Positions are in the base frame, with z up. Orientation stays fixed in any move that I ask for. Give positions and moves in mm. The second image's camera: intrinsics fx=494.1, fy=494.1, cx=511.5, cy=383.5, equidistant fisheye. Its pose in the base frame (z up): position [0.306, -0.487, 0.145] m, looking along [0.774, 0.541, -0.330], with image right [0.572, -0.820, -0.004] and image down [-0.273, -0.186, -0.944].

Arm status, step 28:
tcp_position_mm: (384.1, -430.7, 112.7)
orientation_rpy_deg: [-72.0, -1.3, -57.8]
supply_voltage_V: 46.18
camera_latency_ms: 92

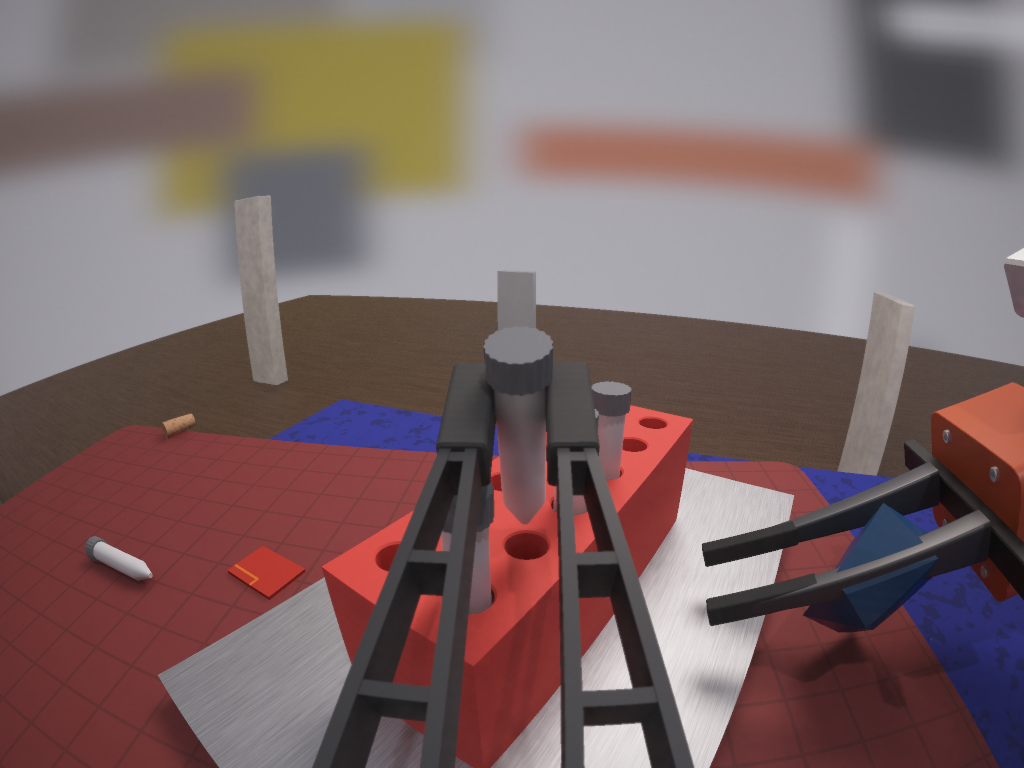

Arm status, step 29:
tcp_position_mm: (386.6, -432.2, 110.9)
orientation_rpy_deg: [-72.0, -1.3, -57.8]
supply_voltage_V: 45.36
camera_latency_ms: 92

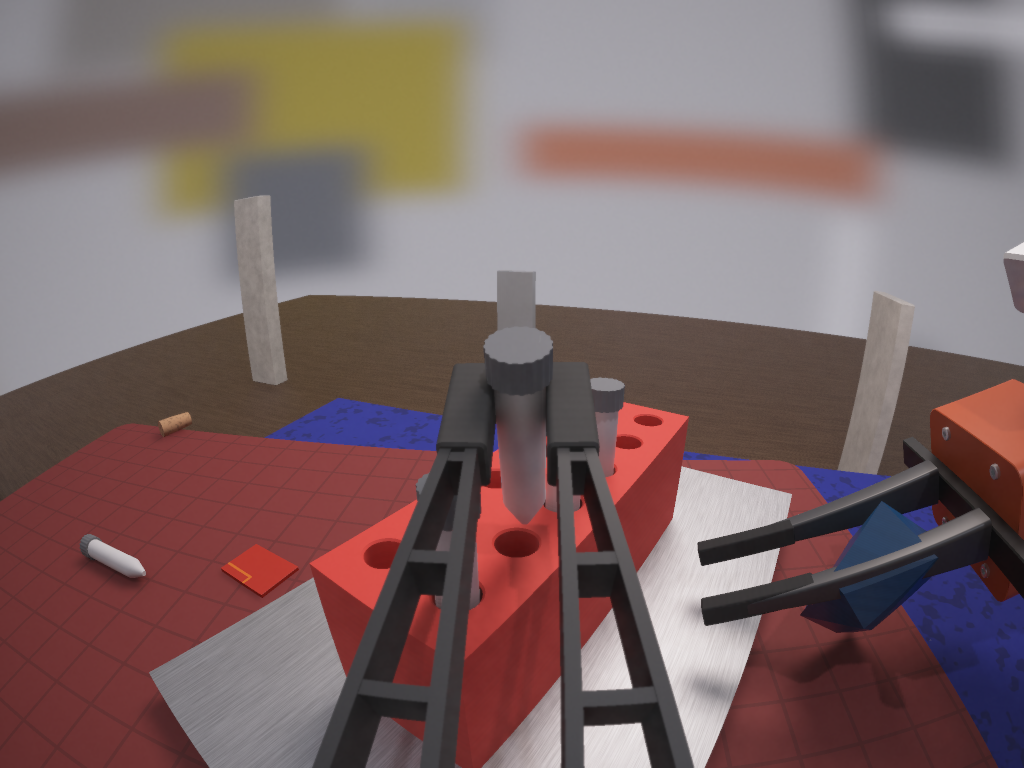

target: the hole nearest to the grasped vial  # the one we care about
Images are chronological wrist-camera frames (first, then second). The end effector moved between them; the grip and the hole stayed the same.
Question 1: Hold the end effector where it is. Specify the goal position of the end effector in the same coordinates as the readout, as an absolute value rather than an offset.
(386.6, -432.2, 110.9)
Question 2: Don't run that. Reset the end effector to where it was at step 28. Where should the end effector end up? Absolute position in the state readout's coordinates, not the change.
(384.1, -430.7, 112.7)
